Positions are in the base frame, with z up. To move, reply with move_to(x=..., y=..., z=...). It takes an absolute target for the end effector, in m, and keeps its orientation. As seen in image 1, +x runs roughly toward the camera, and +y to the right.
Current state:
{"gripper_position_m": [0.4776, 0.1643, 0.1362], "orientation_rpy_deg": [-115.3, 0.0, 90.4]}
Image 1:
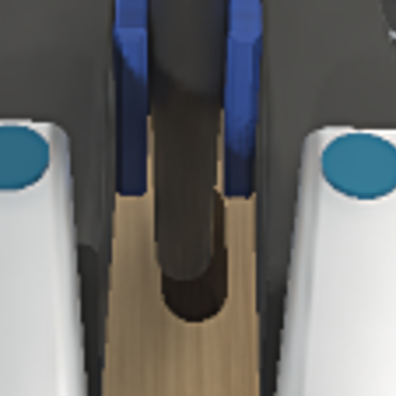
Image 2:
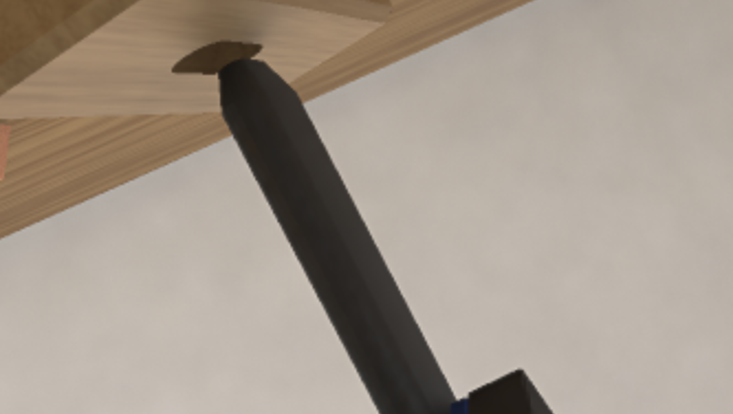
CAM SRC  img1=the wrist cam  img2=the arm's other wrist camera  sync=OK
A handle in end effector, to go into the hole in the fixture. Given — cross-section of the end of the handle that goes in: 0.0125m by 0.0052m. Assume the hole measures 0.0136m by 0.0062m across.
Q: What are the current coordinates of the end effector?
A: [0.4776, 0.1643, 0.1362]
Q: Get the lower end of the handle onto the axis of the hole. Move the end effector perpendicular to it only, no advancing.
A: move_to(x=0.4794, y=0.1653, z=0.1362)
